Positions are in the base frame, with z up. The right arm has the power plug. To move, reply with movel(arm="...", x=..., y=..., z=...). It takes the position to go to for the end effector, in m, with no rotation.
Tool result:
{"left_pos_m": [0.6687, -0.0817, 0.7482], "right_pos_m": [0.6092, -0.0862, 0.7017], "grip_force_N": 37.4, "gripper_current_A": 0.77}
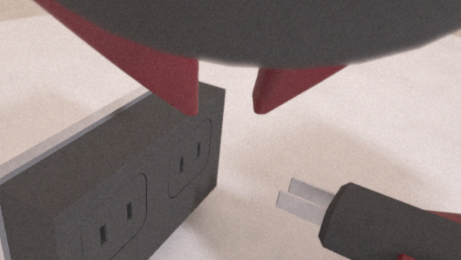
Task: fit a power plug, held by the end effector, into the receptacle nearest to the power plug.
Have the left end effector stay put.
movel(arm="left", x=0.6687, y=-0.0817, z=0.7482)

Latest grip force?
37.4 N
